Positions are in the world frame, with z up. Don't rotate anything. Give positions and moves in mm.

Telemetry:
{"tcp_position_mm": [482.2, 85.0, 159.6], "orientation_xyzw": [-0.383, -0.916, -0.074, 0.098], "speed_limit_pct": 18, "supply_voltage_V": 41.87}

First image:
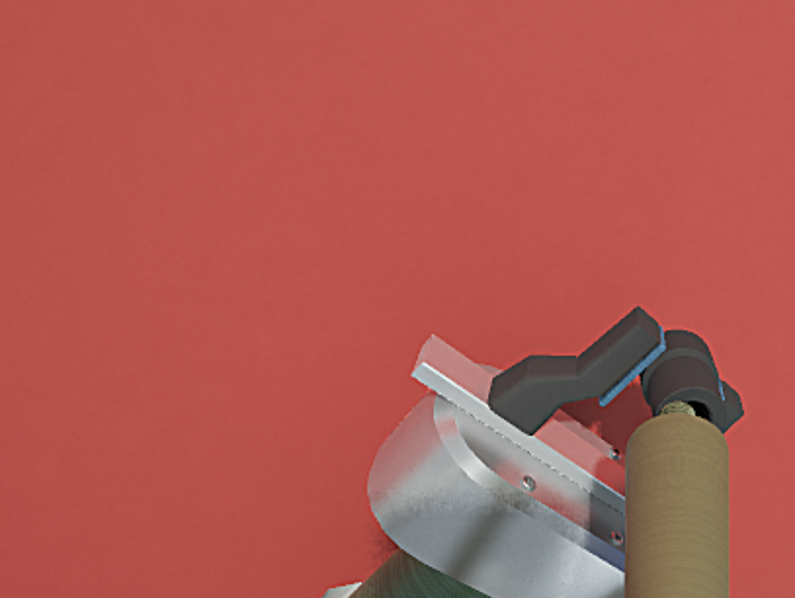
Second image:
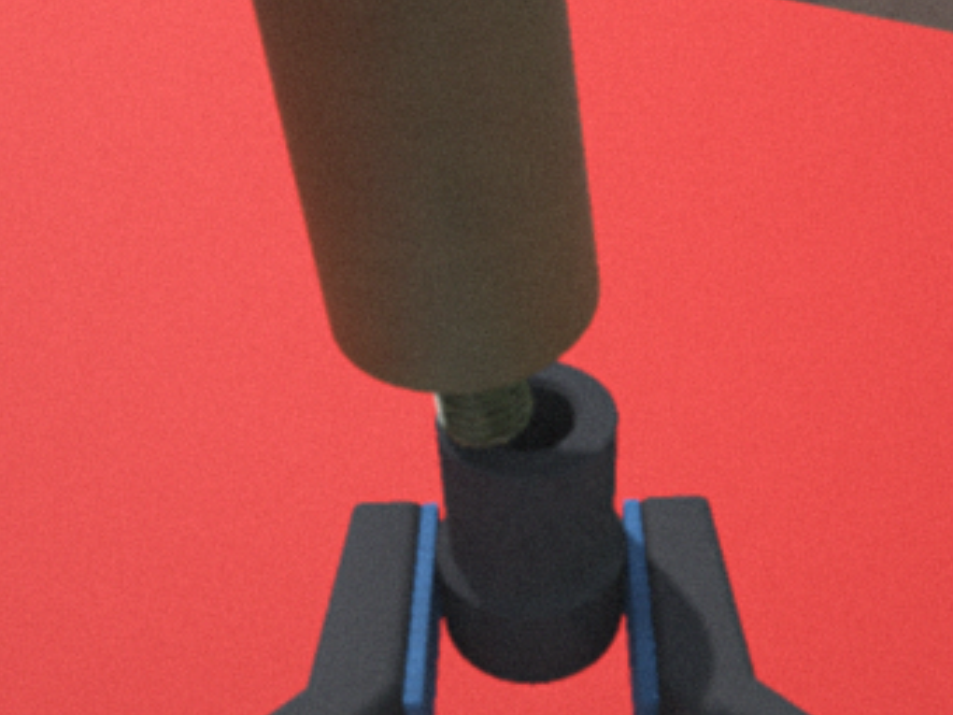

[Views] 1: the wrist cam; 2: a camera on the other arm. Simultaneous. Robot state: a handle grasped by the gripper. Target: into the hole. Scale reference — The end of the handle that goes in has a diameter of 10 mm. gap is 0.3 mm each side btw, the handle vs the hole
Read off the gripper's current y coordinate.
85.0 mm

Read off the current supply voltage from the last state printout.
41.87 V
